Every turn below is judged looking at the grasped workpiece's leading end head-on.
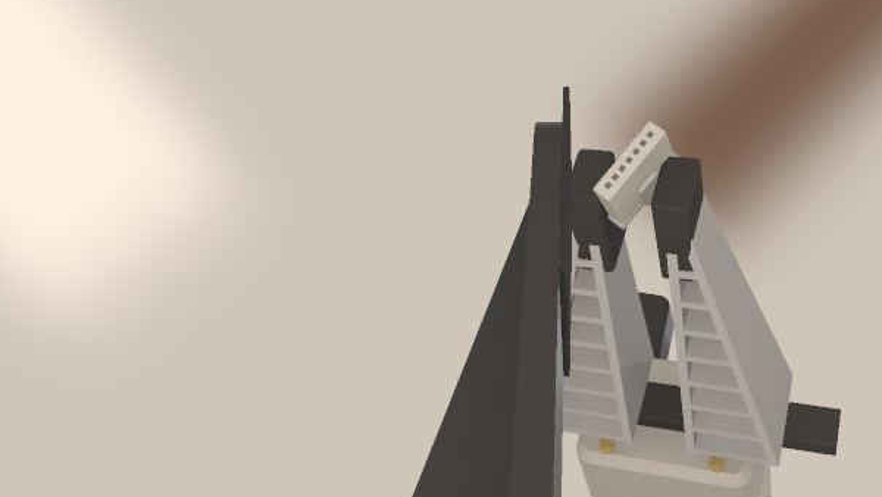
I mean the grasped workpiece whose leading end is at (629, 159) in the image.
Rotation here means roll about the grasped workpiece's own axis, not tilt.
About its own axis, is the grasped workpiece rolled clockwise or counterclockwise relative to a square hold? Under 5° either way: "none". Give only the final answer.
clockwise
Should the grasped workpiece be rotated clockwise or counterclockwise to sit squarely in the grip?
counterclockwise
